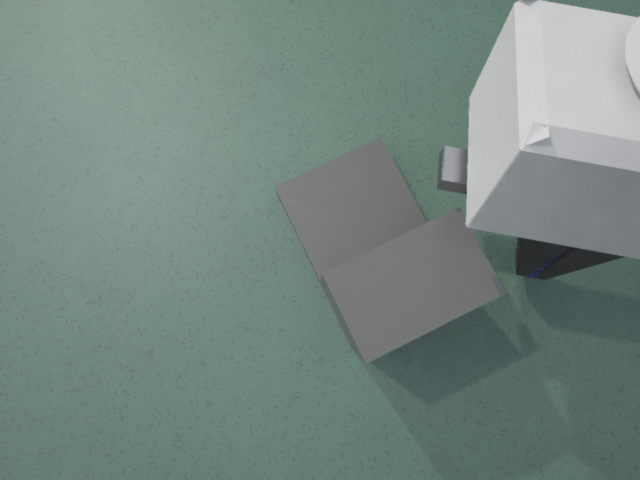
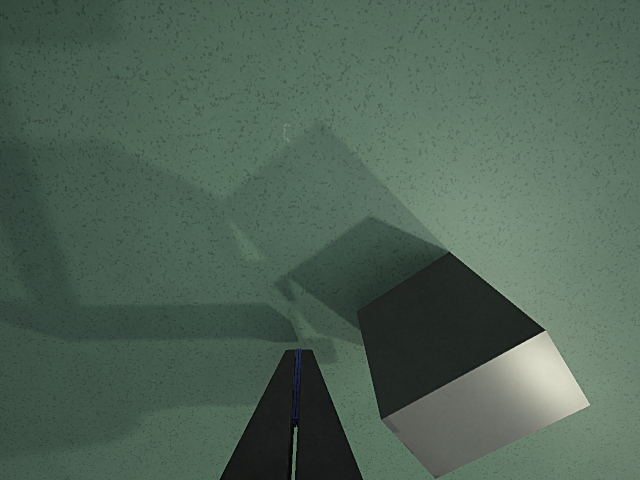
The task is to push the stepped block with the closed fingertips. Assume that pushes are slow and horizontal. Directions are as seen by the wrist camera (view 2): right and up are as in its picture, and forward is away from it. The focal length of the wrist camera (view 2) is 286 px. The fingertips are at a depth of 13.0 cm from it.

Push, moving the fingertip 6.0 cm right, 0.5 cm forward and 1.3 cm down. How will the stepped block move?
It slides, and turns counterclockwise by about 20° (seen from above).

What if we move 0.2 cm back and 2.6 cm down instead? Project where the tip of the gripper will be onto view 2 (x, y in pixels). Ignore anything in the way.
(299, 414)

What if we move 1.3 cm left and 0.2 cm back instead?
(269, 356)

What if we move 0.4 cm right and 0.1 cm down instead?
(308, 357)

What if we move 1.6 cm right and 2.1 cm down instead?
(333, 399)

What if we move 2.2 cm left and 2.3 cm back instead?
(235, 378)

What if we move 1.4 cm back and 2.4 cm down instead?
(296, 428)
